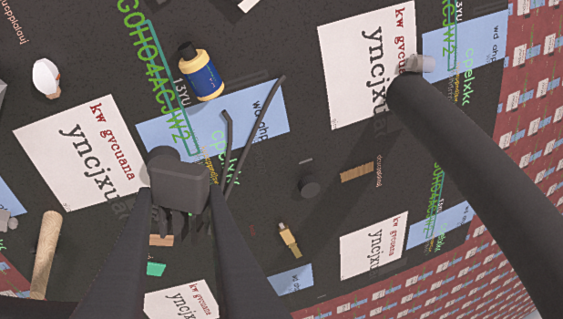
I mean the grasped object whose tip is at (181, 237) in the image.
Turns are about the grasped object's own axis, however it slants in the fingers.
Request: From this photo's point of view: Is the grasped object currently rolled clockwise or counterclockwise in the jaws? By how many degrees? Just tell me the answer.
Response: 24 deg clockwise
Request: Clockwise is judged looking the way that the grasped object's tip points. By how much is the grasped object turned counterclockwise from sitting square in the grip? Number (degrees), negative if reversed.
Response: -24
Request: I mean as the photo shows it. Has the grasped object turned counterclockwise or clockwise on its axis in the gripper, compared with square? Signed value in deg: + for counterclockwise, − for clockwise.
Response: -24
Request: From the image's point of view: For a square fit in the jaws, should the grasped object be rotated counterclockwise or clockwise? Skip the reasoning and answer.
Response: Counterclockwise
